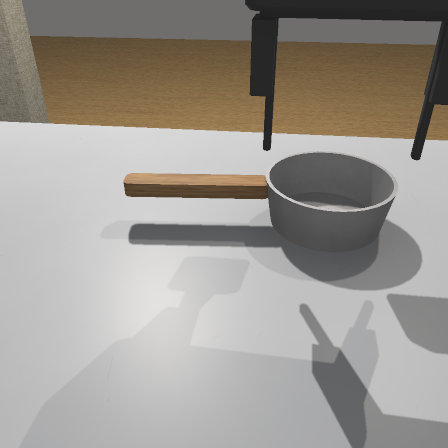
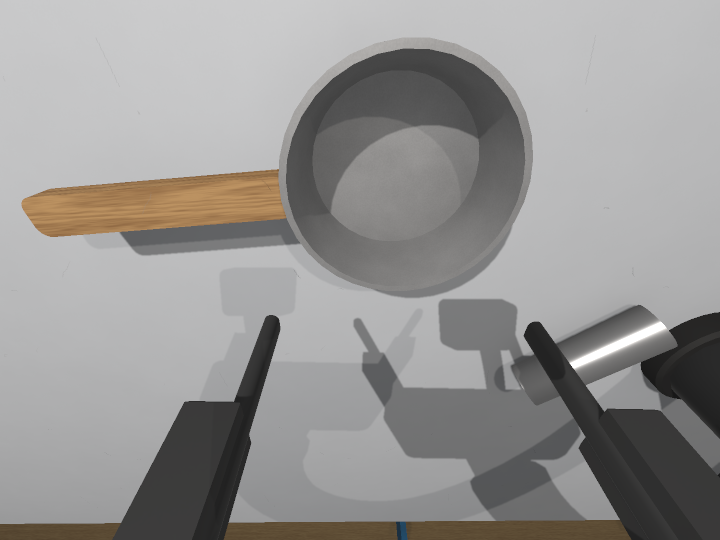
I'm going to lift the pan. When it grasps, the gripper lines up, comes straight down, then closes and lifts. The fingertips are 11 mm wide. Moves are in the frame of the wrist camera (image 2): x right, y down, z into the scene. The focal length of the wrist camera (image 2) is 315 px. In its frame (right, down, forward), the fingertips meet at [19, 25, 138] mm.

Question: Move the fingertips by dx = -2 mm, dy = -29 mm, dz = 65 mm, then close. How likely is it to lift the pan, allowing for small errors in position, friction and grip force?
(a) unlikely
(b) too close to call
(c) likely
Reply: a

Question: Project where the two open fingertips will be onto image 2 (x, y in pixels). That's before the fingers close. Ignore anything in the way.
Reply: [302, 261] and [469, 265]

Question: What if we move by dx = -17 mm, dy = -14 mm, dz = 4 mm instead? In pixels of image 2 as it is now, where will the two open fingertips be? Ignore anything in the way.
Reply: [245, 291] and [484, 297]

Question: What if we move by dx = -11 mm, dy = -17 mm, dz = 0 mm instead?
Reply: [256, 285] and [501, 291]

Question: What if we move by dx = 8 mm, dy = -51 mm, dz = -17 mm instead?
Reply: [290, 197] and [568, 206]

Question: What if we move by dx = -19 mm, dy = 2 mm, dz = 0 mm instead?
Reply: [236, 329] and [482, 334]

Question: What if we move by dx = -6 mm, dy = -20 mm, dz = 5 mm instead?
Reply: [269, 278] and [506, 285]

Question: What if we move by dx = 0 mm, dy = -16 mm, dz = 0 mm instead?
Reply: [280, 287] and [525, 294]

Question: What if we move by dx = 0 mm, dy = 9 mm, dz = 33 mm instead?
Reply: [295, 329] and [493, 334]

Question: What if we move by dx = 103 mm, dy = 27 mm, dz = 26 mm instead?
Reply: [490, 367] and [693, 372]
